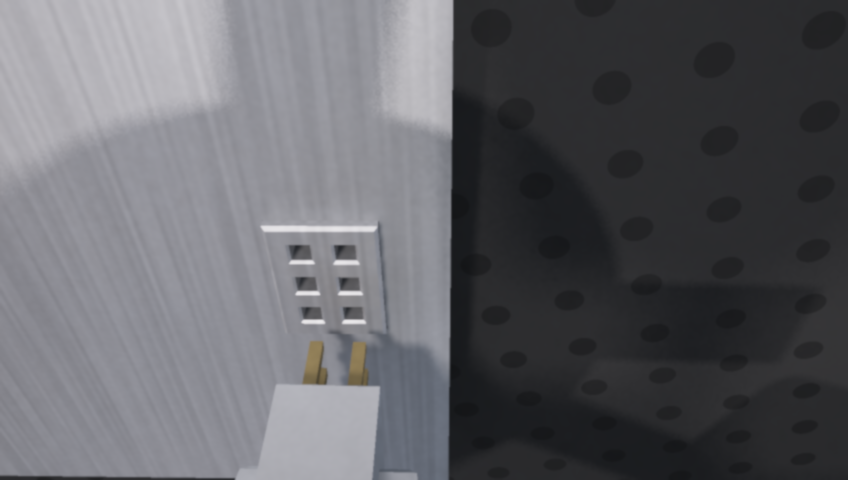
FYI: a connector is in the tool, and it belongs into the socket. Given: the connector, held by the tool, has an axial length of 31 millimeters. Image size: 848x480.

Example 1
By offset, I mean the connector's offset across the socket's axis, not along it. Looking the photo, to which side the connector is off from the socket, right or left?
Right
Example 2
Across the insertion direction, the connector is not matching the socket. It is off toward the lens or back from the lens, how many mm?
Back from the lens, 10.7 mm.
